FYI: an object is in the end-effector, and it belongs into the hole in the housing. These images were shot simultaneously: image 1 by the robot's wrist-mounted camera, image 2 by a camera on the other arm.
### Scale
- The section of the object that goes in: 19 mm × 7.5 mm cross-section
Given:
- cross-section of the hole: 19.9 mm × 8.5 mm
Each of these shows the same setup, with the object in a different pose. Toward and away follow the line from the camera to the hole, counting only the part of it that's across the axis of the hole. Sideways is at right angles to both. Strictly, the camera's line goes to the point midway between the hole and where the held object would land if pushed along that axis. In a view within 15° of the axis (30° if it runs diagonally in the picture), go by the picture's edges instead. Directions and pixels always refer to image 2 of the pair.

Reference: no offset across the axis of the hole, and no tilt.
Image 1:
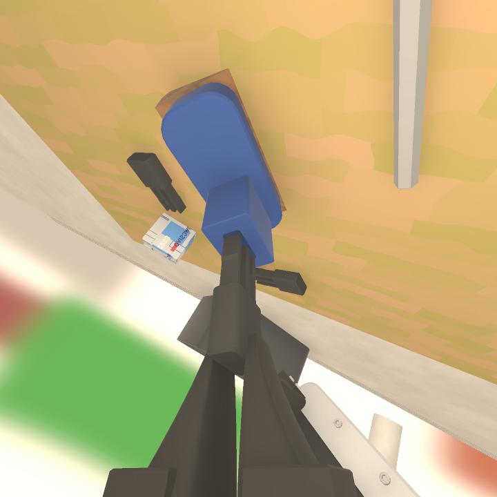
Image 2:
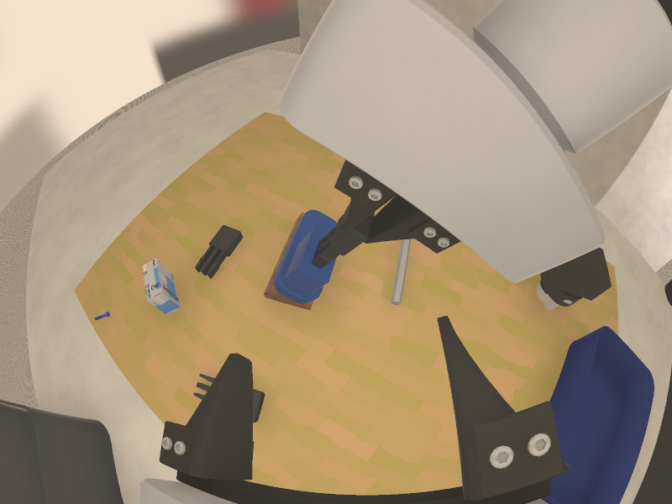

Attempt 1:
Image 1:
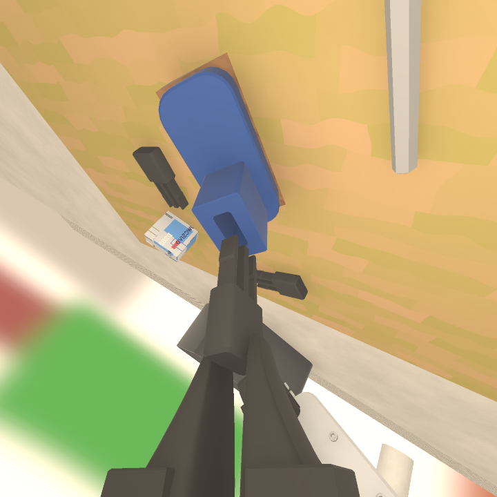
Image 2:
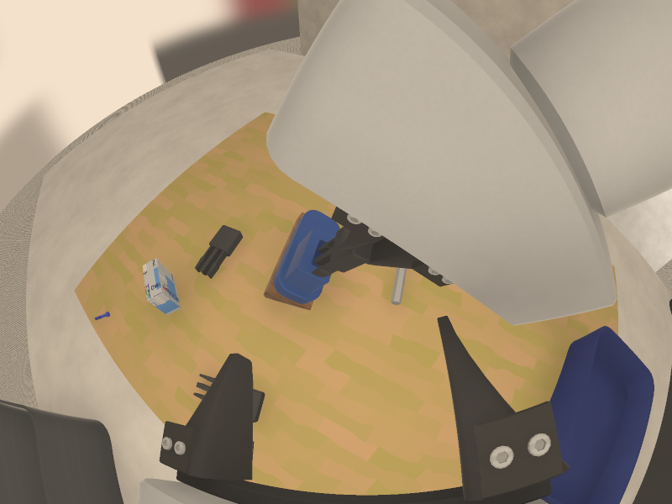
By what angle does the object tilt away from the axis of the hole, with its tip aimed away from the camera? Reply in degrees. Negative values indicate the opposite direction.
4
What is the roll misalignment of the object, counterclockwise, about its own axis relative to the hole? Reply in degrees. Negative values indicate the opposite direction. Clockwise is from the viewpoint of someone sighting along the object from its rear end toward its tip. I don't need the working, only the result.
7
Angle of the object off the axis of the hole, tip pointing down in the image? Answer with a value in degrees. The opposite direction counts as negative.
-4
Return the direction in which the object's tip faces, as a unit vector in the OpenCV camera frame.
[-0.48, 0.28, 0.83]

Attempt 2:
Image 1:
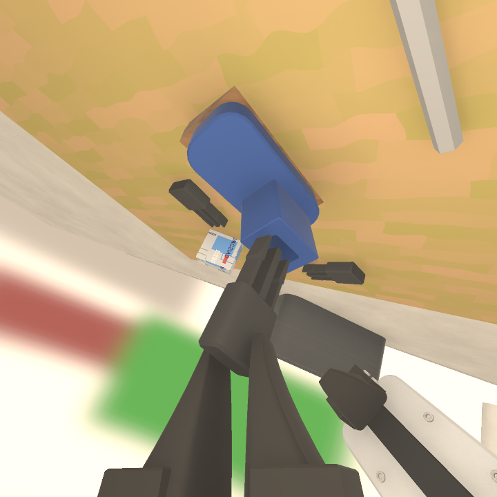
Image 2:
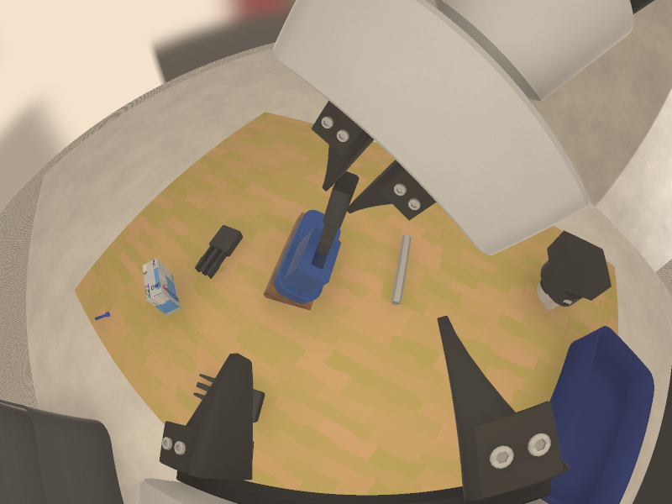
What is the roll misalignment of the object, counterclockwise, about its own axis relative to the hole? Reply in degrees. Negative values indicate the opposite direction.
-4
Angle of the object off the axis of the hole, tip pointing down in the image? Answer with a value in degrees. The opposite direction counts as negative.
20
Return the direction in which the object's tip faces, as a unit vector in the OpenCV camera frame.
[-0.25, 0.64, 0.73]

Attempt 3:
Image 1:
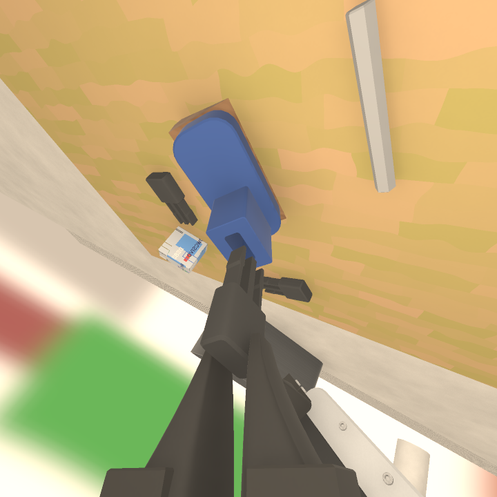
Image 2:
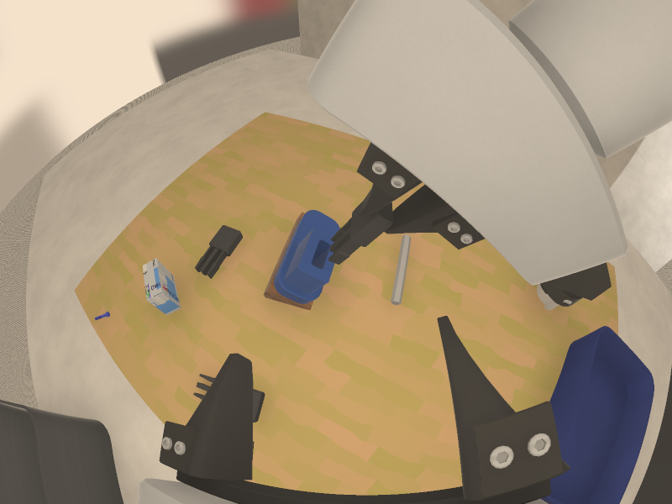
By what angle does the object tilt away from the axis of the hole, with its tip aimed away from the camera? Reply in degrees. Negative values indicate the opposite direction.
-7
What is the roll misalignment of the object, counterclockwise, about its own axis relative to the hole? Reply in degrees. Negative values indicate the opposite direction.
7
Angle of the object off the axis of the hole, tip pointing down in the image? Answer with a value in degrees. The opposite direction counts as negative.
3
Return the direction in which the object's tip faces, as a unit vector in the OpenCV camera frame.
[-0.50, 0.47, 0.73]
